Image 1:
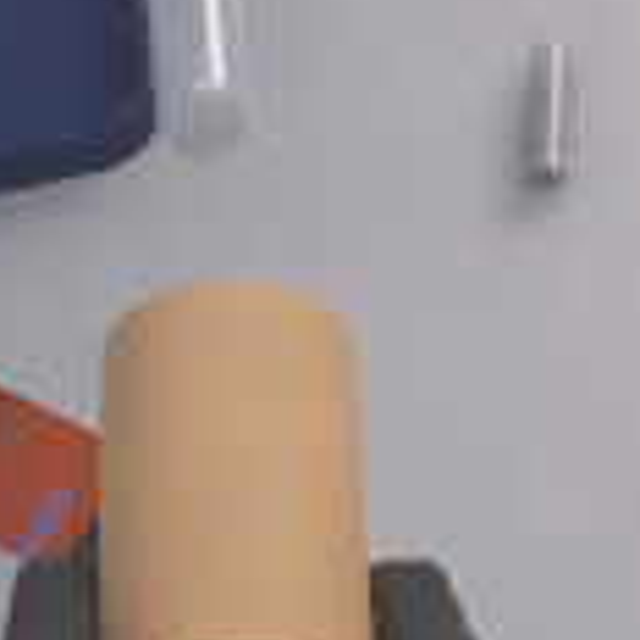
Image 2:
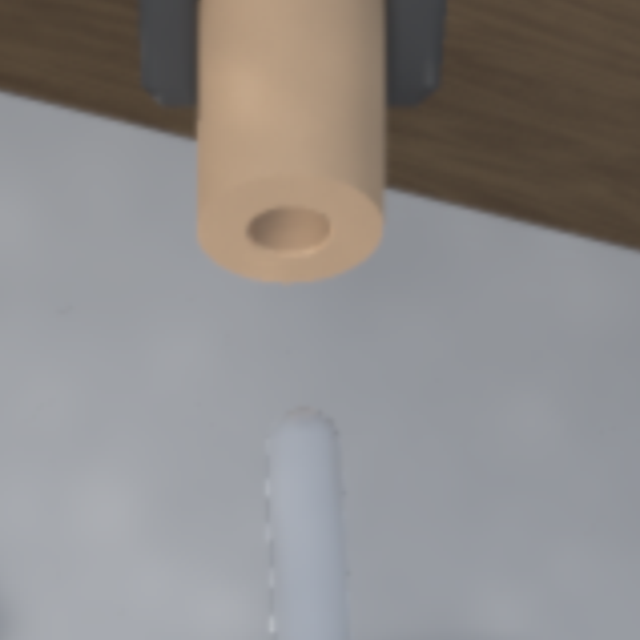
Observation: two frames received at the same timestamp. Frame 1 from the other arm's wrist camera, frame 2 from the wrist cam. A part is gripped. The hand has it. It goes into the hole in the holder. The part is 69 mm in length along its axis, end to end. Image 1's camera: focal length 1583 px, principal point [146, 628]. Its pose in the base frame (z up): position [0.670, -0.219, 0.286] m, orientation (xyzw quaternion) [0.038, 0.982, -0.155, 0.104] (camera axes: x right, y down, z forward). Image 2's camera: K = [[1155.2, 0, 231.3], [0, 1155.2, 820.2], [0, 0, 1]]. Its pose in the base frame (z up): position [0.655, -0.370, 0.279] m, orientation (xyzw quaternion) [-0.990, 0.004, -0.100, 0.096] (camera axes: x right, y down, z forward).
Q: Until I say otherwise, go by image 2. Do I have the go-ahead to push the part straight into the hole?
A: No. Swing the part's tail end 3° left, pivoting on its tip. Shift the part 1.5 mm left and 0.9 mm away from the camera. Then push it straight in.
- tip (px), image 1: [205, 151]
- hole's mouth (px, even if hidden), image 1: [227, 359]
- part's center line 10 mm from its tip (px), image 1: [198, 64]
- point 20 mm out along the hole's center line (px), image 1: [222, 169]
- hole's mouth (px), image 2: [289, 233]
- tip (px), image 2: [301, 412]
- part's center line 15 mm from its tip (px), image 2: [307, 546]
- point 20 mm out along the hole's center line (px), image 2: [288, 406]
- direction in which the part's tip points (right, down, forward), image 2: [-0.04, -1.00, 0.08]
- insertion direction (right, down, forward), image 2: [0.01, -1.00, 0.07]
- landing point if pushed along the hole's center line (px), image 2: [303, 228]
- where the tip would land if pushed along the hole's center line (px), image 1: [209, 352]
